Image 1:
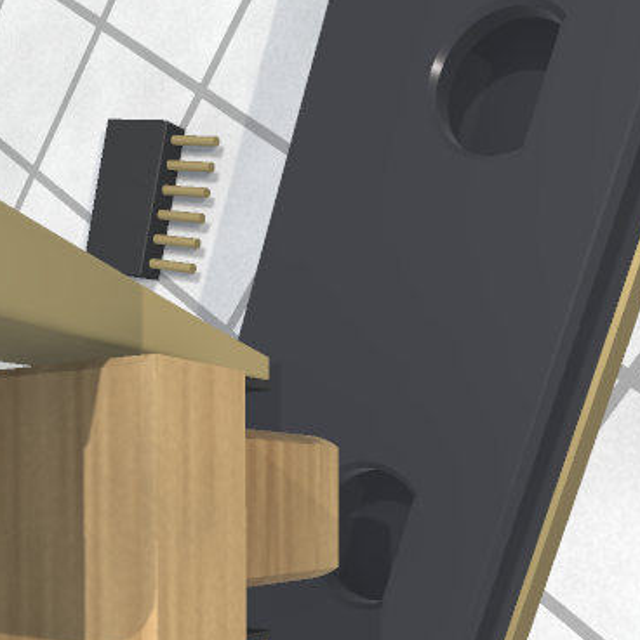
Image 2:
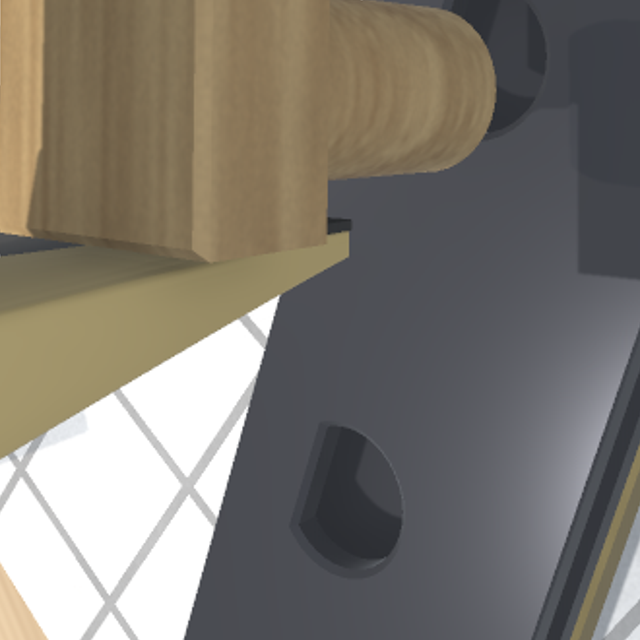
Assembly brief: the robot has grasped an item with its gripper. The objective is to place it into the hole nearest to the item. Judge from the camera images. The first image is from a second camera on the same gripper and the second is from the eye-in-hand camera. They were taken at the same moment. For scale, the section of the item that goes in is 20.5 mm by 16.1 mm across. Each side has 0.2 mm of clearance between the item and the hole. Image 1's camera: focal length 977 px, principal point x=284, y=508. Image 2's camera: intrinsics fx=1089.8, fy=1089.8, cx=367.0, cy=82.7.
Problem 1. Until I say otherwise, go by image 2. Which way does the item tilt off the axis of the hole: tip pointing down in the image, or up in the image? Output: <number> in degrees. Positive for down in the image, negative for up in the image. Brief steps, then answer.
Tip at x=430, y=89
50 mm back along its center line: x=113, y=83
If it were straight, that would be at x=135, y=90
The difference has a component of 6.4 px up in the image
At about 11.3 px/mm, that's 6.4 / 11.3 = 0.6 mm
Its rear end leans asin(0.6 / 50) = 1° that way, so its tip points down in the image
Answer: 1
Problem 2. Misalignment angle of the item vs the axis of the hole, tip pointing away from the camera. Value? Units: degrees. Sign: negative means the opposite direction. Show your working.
Tip at x=430, y=89
50 mm back along its center line: x=113, y=83
If it were straight, that would be at x=135, y=90
The difference has a component of 22.2 px away from the camera
At about 7.89 px/mm, that's 22.2 / 7.89 = 2.8 mm
Its rear end leans asin(2.8 / 50) = 3° that way, so its tip points toward the camera
Answer: -3
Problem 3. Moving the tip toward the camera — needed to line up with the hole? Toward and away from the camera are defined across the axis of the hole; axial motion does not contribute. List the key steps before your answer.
Image 2: tip at x=430, y=89, hole at x=473, y=57
Image 1: tip at x=305, y=506, hole at x=361, y=535
Let g be the gap along the axis, d the offset away from image 2's camera, and s the offset downward in image 2
s ≈ 4.3 mm
In image 2 it looks 5.1 mm out along the axis: 0.48 g + 0.87 d - 0.03 s = 5.1
In image 1 it looks 7.8 mm out along the axis: 0.5 g - 0.86 d - 0.07 s = 7.8
Solving: g = 13.6 mm, d = -1.5 mm
Answer: No
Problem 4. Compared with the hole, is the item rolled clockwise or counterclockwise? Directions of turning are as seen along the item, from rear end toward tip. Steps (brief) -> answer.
Across its tip, its midline runs from x=429, y=161 to x=431, y=18
Matched to the hole, that would run from x=410, y=156 to x=450, y=21
So it's rolled about 19° counterclockwise
Answer: Counterclockwise
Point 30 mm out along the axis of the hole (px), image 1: x=245, y=540
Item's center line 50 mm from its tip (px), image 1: x=55, y=511
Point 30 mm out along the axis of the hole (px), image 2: x=345, y=51
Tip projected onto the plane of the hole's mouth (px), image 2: x=482, y=89
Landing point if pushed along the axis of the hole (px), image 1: x=354, y=507
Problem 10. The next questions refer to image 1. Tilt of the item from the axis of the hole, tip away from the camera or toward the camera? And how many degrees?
Away, 3°
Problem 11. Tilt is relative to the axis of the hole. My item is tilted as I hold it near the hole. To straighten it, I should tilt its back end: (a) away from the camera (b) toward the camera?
a
